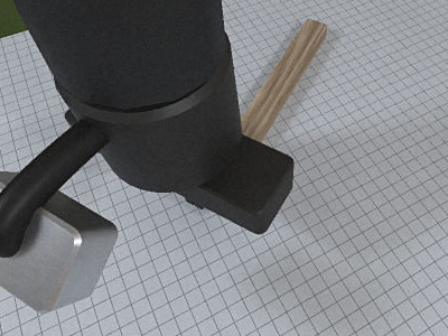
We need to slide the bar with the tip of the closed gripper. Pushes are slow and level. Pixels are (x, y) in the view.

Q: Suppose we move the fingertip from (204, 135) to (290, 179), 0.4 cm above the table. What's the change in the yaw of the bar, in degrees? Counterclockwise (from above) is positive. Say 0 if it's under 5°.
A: 32
